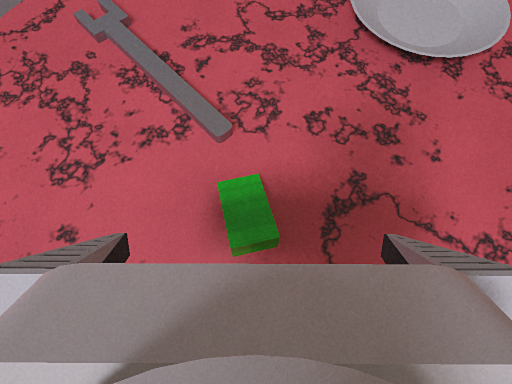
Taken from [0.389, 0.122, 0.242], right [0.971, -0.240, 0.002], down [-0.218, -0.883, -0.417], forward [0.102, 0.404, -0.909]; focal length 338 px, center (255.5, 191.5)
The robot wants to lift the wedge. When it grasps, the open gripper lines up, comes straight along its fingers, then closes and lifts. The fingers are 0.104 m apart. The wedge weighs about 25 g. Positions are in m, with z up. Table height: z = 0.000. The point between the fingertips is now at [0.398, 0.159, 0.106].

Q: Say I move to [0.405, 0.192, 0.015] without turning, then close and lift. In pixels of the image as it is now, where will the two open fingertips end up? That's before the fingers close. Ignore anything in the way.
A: [178, 232] and [327, 233]

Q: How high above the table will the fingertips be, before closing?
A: 0.015 m

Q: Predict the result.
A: It's held firmly, and lifts cleanly.

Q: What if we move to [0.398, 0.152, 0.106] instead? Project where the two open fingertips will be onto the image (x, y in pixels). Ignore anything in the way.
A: [130, 259] and [388, 261]

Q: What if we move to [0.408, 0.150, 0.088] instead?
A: [165, 269] and [395, 270]
